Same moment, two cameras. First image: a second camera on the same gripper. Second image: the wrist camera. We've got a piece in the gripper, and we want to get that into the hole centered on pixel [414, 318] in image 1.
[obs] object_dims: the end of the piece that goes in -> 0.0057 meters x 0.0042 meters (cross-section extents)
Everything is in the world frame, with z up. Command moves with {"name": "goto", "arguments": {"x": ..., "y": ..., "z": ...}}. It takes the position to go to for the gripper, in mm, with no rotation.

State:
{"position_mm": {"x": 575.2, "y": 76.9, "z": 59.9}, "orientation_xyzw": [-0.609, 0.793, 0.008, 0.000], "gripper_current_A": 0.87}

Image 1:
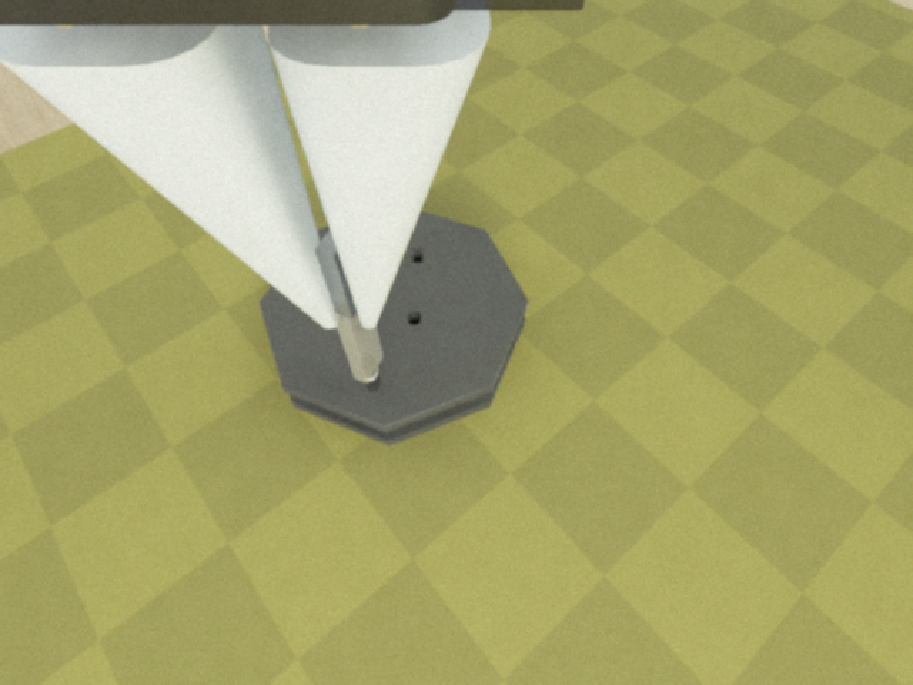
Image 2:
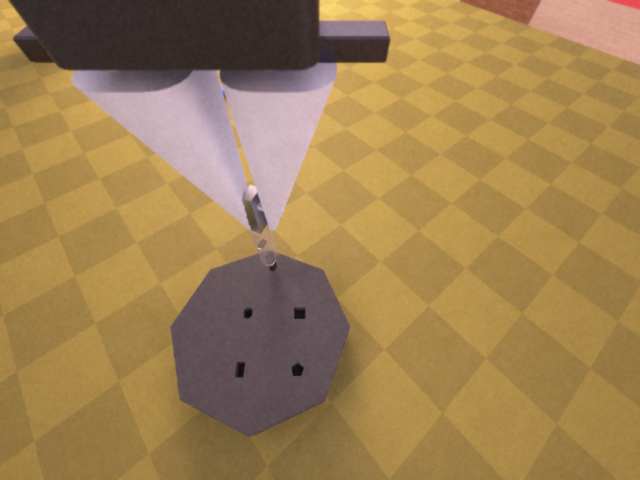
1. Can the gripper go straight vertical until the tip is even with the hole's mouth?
{"name": "goto", "arguments": {"x": 575.2, "y": 76.9, "z": 57.9}}

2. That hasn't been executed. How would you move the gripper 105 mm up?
{"name": "goto", "arguments": {"x": 575.2, "y": 76.9, "z": 164.9}}
